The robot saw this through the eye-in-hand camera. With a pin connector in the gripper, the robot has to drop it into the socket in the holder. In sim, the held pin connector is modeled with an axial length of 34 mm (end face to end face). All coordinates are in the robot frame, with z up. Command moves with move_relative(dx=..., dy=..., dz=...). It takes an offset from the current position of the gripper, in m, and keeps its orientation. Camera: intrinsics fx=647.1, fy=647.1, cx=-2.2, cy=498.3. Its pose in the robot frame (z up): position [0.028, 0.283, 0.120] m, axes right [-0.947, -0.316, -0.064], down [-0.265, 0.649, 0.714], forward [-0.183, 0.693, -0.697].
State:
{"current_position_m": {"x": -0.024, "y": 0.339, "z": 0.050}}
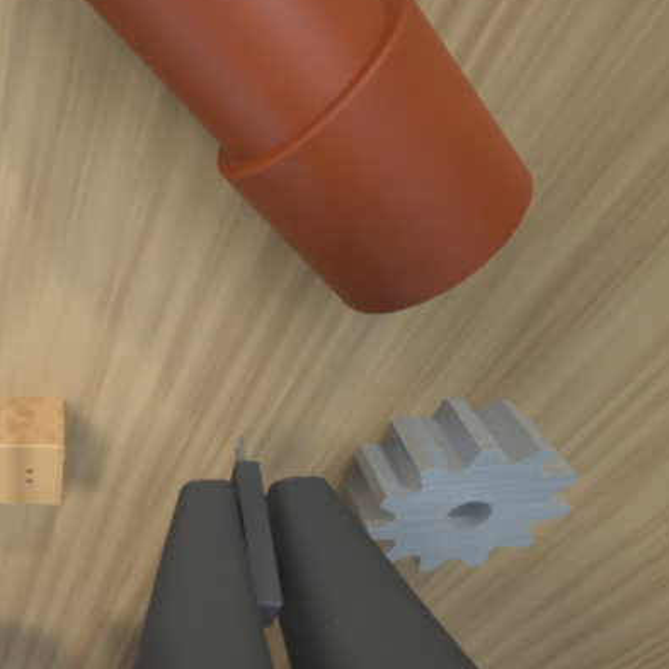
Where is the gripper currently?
{"x": -0.024, "y": 0.339, "z": 0.050}

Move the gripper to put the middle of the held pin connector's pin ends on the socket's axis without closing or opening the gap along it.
move_relative(dx=0.027, dy=0.027, dz=0.000)
